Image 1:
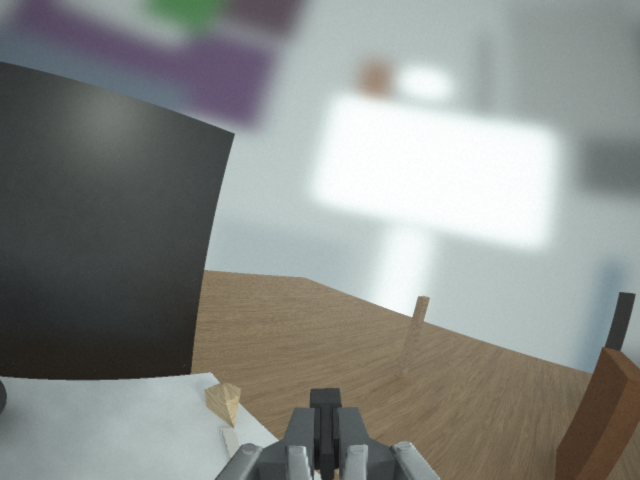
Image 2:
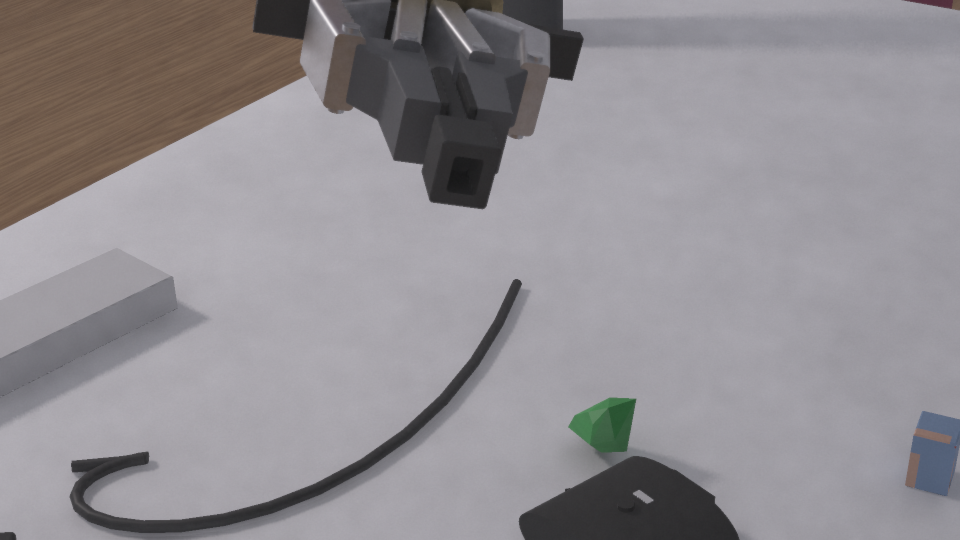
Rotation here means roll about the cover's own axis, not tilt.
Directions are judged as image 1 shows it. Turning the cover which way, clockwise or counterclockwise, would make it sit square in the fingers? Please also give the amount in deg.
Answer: Clockwise, 0.7°

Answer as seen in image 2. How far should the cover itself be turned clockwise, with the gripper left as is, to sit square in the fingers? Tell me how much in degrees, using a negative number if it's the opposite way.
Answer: -0.7

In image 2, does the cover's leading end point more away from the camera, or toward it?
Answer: Toward
